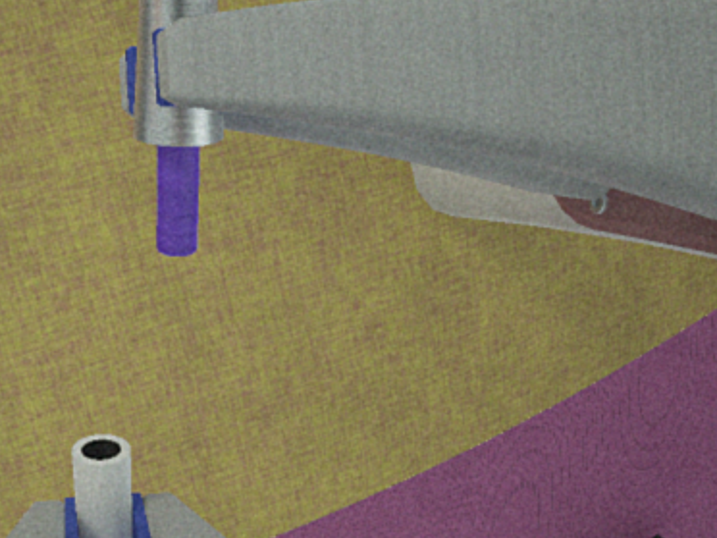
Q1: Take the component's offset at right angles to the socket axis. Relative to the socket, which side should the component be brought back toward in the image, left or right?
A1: Left
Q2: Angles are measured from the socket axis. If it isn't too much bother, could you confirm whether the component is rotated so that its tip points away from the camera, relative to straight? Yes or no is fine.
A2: Yes
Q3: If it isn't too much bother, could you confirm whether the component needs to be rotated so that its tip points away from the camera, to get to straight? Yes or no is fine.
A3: No
